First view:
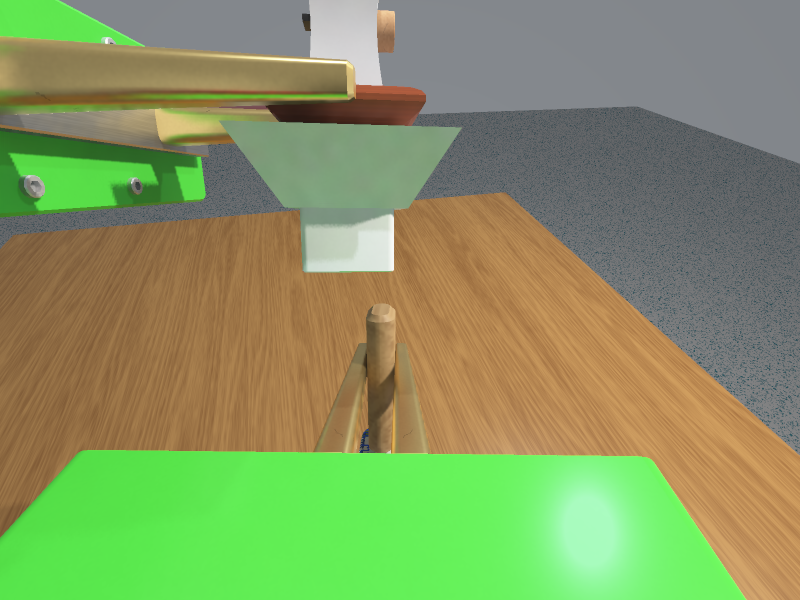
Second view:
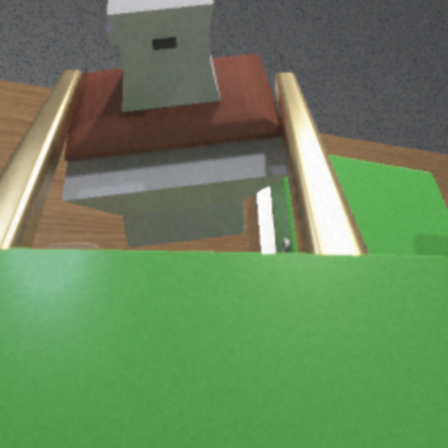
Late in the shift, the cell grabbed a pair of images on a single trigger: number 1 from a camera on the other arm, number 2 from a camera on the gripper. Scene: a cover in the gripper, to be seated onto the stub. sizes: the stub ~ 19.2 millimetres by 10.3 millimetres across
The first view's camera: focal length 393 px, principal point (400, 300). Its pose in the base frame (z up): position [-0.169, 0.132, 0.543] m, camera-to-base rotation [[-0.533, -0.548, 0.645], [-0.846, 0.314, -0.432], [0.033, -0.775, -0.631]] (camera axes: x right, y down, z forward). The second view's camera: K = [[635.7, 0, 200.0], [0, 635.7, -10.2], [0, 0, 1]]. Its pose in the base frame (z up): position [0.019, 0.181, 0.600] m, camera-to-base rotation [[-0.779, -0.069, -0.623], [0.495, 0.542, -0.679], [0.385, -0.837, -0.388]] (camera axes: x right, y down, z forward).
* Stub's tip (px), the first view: (381, 309)
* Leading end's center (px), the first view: (350, 264)
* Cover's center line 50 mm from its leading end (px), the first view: (345, 58)
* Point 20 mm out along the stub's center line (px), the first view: (380, 255)
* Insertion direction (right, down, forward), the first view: [0.00, 0.96, 0.27]
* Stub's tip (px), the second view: (69, 252)
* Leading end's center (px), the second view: (183, 210)
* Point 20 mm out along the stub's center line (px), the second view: (62, 201)
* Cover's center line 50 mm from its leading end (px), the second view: (166, 52)
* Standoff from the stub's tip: 23.0 mm
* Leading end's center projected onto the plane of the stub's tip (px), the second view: (186, 270)
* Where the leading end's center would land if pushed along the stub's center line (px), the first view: (352, 344)
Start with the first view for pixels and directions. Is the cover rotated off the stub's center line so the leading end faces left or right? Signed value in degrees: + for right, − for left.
0
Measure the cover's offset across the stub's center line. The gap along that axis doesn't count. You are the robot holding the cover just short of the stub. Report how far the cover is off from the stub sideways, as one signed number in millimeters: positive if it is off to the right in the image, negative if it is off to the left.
-9.4 mm
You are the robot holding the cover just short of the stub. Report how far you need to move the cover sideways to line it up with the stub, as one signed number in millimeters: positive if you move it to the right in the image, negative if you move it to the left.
+9.4 mm
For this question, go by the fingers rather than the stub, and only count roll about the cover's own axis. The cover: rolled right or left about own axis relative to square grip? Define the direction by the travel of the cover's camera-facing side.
Right
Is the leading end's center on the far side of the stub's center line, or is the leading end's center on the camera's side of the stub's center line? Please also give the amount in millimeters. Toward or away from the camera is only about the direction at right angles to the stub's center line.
Camera's side, 33.9 mm
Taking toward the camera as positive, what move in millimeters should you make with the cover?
-33.9 mm
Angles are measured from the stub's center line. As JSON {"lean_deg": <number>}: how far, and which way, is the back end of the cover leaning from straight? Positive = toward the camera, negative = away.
{"lean_deg": -3}
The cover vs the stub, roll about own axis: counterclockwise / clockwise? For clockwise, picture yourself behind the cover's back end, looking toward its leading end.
Counterclockwise
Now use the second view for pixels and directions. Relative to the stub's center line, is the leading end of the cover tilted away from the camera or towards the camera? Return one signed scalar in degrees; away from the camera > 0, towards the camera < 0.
-1
